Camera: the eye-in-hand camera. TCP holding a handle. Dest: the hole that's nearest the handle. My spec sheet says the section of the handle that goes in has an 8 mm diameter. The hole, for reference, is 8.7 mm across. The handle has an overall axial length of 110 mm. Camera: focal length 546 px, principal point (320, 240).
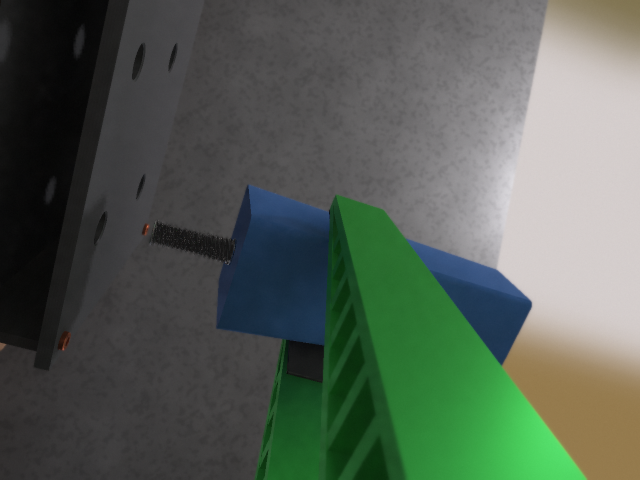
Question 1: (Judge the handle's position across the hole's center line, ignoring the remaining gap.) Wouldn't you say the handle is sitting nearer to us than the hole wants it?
No
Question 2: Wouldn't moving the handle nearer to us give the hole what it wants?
Yes
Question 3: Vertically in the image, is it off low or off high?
High
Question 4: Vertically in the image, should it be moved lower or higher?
Lower
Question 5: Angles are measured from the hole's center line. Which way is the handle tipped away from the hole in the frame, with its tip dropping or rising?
dropping
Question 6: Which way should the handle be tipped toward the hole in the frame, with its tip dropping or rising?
rising
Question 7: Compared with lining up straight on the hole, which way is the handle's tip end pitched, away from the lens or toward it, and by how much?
Toward the lens, 4°
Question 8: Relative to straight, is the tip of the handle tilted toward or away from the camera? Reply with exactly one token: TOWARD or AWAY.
TOWARD
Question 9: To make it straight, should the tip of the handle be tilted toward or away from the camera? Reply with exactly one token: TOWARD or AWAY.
AWAY
